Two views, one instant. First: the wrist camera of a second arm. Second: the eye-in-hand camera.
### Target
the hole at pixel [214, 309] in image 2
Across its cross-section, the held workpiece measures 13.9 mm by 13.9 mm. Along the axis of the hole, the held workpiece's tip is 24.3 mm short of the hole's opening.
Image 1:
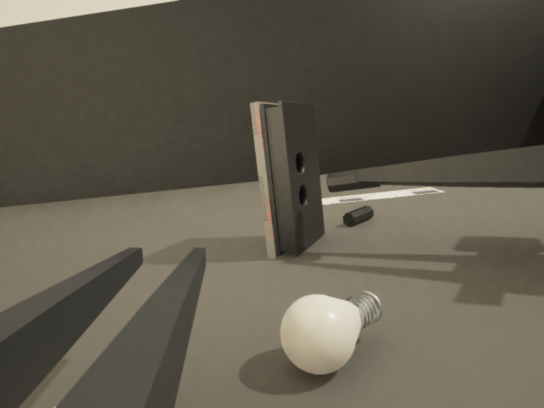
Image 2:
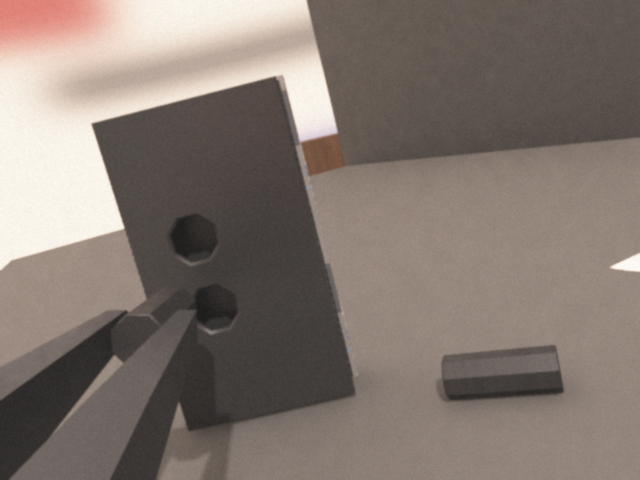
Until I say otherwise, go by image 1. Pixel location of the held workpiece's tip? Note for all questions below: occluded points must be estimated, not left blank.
[329, 183]
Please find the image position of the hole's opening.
[303, 195]
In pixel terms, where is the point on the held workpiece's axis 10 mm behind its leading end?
[342, 181]
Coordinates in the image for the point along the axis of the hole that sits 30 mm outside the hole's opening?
[340, 194]
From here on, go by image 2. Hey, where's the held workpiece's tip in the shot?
[174, 308]
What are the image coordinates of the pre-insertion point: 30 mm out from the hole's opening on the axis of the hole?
[195, 339]
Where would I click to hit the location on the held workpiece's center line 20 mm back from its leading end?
[156, 324]
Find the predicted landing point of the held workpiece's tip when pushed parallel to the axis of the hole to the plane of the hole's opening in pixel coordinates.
[191, 287]
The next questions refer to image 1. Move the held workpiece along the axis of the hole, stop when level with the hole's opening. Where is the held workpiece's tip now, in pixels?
[299, 184]
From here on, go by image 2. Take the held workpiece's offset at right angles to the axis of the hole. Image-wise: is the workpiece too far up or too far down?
Too far up
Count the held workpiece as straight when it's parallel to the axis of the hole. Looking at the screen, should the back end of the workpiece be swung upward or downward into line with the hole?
downward
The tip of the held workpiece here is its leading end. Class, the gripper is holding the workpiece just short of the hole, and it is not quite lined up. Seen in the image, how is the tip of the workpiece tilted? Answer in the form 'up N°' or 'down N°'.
down 5°
